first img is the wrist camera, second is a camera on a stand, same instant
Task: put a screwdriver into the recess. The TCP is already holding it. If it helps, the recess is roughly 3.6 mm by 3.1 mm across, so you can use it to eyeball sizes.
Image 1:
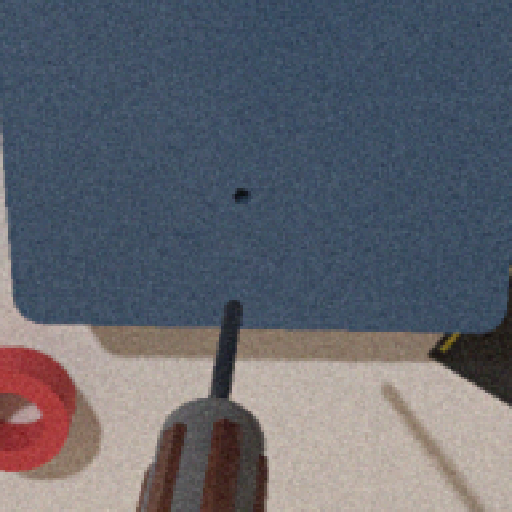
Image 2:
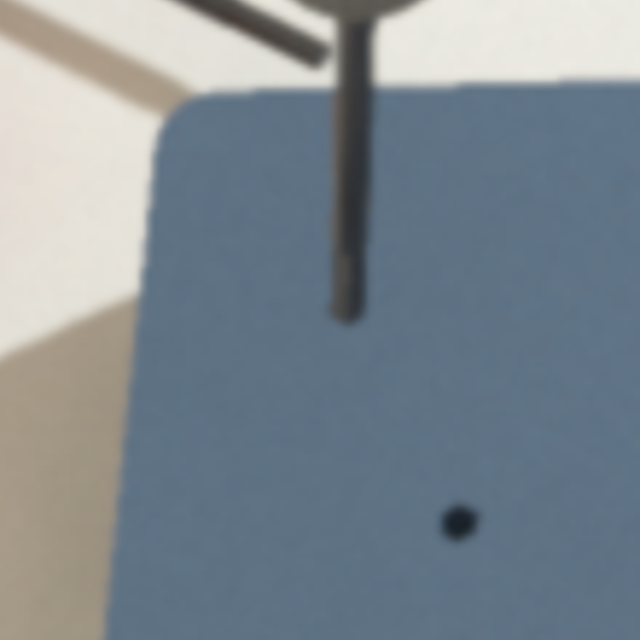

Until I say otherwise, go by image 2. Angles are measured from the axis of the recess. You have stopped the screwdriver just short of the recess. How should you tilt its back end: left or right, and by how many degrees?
Left, 7°

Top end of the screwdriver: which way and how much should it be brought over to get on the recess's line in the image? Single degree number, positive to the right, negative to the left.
-7°

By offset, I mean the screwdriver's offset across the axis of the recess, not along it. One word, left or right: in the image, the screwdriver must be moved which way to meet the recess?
right

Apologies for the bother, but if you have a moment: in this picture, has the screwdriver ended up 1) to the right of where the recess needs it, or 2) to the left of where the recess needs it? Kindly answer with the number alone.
2

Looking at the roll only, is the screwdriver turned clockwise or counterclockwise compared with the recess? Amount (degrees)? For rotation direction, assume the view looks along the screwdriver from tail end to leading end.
Hard to tell from this view: probably between 5 deg clockwise and 32 deg counterclockwise. I'd look again from closer, or from another side.

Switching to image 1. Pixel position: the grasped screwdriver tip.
[233, 307]

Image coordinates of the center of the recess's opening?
[242, 196]

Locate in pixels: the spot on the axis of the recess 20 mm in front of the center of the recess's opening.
[236, 246]

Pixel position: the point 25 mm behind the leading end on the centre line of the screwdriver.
[223, 371]

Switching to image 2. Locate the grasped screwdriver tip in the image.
[347, 310]

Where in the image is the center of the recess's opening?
[459, 523]

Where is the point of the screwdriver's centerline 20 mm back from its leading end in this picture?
[351, 163]

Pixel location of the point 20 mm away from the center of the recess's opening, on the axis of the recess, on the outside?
[433, 387]

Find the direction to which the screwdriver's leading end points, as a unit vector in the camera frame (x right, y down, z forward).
[-0.08, 0.71, 0.70]

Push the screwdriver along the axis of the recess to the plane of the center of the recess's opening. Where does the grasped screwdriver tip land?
[392, 527]

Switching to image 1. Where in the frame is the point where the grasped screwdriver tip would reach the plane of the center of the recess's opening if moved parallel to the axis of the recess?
[243, 223]

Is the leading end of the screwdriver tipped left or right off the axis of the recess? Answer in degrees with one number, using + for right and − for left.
1

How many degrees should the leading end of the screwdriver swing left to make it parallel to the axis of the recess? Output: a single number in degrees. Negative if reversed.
1

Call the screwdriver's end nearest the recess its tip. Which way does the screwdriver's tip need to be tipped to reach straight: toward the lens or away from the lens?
Toward the lens, by 7°.

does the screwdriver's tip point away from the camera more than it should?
yes
